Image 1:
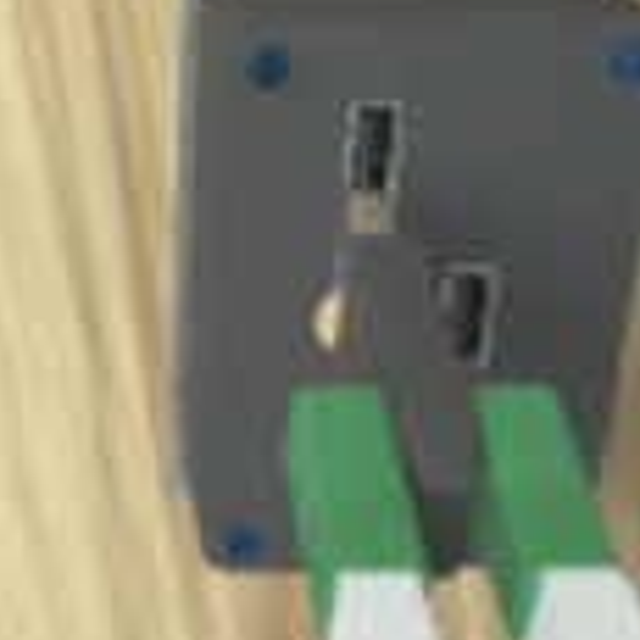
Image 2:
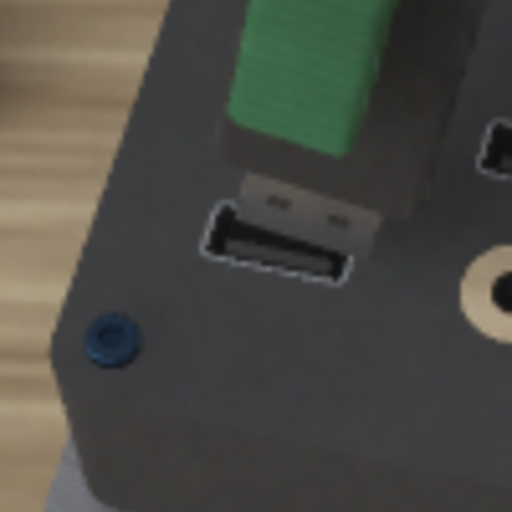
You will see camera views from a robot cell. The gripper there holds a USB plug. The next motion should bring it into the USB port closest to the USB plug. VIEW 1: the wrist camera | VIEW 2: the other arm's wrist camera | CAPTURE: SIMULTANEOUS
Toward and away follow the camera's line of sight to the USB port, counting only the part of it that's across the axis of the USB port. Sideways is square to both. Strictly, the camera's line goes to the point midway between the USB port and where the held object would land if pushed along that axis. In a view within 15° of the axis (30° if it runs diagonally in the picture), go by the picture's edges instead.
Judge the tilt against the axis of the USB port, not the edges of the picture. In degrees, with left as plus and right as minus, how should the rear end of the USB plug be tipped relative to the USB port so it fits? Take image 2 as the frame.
+10°
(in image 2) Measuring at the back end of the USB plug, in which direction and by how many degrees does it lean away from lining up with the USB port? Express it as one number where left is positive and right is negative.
-10°
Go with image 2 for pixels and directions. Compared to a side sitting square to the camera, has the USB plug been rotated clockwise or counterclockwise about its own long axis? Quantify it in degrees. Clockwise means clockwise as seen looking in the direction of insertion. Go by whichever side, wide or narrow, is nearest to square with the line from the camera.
clockwise, 3°
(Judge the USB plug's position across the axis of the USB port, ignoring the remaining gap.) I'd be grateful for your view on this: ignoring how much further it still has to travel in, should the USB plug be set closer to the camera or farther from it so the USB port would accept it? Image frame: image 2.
farther
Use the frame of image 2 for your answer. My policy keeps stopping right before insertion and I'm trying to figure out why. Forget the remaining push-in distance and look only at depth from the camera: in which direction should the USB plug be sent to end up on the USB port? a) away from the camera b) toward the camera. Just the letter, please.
a
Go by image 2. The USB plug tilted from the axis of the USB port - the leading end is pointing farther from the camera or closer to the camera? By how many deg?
farther, 5°
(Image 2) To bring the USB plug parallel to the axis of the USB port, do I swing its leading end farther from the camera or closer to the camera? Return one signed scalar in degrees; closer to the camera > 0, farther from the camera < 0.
5
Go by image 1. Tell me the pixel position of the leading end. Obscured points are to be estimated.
[357, 233]
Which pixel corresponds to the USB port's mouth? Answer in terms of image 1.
[372, 157]
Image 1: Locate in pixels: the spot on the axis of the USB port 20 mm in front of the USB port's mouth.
[408, 223]
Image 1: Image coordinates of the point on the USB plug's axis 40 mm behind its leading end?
[422, 469]
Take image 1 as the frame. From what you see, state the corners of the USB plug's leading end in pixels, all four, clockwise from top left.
[345, 190], [384, 189], [370, 276], [332, 276]
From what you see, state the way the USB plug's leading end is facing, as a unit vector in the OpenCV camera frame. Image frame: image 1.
[-0.03, -0.67, 0.74]
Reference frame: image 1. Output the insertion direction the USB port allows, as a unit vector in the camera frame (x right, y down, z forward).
[-0.05, -0.51, 0.86]
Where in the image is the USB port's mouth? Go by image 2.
[280, 243]
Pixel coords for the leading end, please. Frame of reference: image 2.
[308, 219]
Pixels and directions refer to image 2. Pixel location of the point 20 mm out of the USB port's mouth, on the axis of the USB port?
[260, 124]
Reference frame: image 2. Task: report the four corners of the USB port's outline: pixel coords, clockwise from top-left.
[219, 204], [356, 233], [341, 282], [203, 253]
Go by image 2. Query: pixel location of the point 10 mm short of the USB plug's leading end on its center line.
[322, 166]
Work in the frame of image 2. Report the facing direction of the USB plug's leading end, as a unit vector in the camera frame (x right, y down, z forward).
[-0.22, 0.38, 0.90]
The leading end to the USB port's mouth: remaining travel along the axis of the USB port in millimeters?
12.1 mm
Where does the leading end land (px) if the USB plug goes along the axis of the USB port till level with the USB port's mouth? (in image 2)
[319, 289]
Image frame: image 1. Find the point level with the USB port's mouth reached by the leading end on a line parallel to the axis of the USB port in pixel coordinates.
[338, 194]
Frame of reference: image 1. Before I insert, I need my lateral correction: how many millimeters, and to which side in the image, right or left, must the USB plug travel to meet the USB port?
5.5 mm, right
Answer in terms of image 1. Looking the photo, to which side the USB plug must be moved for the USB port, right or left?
Right
